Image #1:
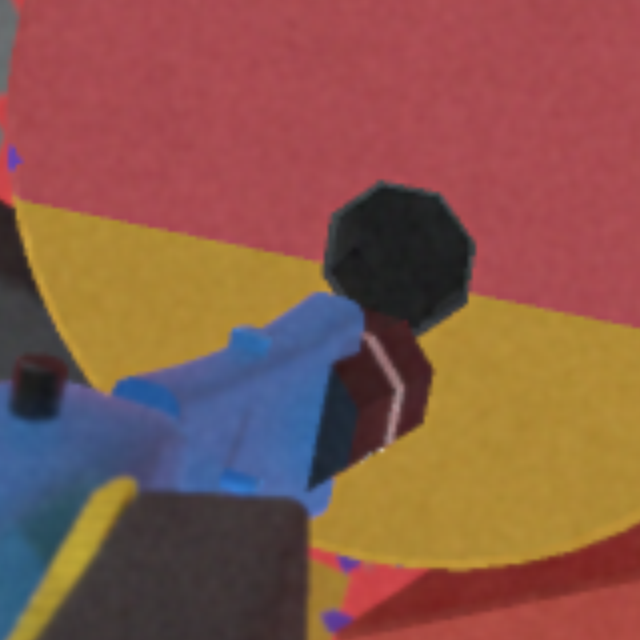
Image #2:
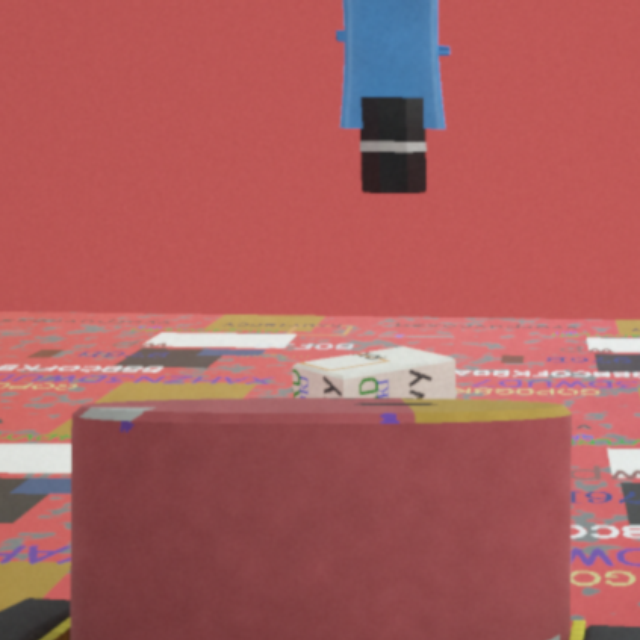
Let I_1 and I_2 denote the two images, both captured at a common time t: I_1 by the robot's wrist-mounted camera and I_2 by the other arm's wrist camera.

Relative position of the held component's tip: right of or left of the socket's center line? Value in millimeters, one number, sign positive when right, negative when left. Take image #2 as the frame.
-0.3
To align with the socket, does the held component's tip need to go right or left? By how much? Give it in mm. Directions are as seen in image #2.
right, 0.3 mm
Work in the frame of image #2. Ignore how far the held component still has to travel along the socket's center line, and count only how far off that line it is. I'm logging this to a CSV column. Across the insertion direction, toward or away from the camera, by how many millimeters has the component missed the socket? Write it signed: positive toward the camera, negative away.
-3.4
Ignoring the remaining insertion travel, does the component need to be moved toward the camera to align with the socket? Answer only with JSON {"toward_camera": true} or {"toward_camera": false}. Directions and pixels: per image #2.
{"toward_camera": true}
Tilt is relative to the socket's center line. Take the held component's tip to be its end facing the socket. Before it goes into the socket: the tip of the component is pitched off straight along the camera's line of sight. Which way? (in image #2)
Away from the lens
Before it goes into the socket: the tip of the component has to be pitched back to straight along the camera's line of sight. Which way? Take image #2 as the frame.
Toward the lens
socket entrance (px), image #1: (398, 259)
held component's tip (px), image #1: (370, 376)
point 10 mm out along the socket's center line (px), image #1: (354, 306)
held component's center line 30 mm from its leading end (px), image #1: (68, 533)
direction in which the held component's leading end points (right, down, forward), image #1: [0.34, -0.02, 0.94]
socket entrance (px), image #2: (396, 404)
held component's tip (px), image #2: (394, 192)
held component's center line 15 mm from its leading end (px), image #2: (391, 38)
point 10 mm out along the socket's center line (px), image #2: (396, 301)
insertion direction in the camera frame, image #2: [-0.01, 1.00, 0.00]
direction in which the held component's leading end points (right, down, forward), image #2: [-0.01, 0.98, 0.18]
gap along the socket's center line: 21.1 mm
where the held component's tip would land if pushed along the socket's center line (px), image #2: (393, 403)
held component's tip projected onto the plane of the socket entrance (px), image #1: (461, 268)
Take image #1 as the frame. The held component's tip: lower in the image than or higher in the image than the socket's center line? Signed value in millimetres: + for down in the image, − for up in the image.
0.4
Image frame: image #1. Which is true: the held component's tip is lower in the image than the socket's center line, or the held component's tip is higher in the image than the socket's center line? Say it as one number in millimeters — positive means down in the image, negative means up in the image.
0.4
